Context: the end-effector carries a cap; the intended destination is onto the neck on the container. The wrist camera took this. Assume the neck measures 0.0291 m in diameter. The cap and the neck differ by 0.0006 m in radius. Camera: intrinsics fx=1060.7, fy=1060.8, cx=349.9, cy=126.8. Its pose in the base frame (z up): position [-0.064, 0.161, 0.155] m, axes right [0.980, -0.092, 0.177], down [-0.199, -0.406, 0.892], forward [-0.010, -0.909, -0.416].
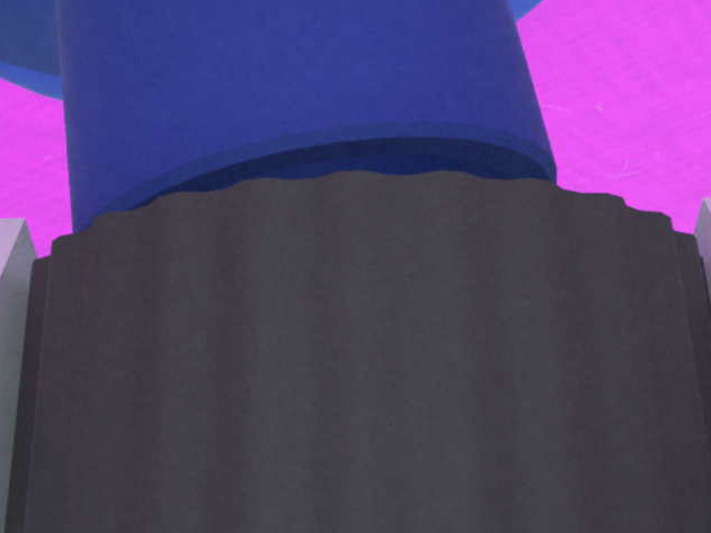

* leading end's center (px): (365, 293)
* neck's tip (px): (323, 239)
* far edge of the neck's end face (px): (336, 300)
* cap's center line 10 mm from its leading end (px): (372, 482)
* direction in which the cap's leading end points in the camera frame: [-0.03, -0.91, 0.42]
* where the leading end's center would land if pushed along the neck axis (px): (350, 212)
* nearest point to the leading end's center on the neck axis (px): (336, 316)

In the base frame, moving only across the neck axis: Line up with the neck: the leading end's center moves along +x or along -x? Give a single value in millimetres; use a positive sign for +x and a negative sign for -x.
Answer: -2.0

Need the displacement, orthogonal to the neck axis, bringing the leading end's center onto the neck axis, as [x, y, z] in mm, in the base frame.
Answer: [-2.0, -3.7, 0.0]

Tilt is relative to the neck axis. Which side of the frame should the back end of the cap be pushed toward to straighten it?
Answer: Right

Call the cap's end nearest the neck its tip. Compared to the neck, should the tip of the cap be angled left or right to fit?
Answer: Left.

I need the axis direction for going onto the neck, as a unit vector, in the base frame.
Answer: [0.00, 0.00, -1.00]

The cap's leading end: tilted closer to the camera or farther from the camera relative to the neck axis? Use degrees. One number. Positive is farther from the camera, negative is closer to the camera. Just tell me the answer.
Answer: 0

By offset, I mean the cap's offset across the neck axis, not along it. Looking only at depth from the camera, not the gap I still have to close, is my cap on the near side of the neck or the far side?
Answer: It's on the near side.

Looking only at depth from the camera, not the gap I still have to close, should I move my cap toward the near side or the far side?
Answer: Toward the far side.

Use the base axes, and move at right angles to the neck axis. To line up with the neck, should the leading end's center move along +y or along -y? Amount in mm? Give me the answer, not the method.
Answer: 3.7 mm -y

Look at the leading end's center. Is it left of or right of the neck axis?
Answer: right

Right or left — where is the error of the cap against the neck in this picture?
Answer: Right
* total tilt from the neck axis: 9°
